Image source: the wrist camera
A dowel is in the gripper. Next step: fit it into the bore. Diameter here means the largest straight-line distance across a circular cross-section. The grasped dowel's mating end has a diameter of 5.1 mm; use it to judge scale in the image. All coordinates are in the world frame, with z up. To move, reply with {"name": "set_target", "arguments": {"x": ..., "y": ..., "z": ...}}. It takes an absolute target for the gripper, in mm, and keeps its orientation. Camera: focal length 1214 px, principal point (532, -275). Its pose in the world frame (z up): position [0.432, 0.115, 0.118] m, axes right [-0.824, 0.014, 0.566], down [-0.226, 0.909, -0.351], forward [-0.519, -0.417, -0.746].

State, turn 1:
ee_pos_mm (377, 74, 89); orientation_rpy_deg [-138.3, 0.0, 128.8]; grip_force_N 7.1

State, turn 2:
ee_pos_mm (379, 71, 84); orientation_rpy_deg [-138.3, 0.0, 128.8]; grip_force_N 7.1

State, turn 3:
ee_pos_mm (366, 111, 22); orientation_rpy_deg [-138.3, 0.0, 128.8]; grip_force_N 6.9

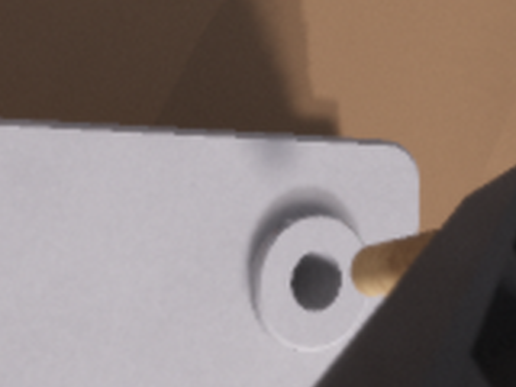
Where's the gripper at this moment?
(366, 111, 22)

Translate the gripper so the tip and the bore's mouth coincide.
{"name": "set_target", "arguments": {"x": 367, "y": 112, "z": 11}}

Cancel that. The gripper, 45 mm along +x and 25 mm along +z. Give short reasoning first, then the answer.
Now at (366, 111, 22)
Move by (45, 0, 25)
x: 366 + 45 = 411
y: 111 + 0 = 111
z: 22 + 25 = 47
So: {"name": "set_target", "arguments": {"x": 411, "y": 111, "z": 47}}

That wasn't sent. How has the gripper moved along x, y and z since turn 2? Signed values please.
(-13, 40, -62)
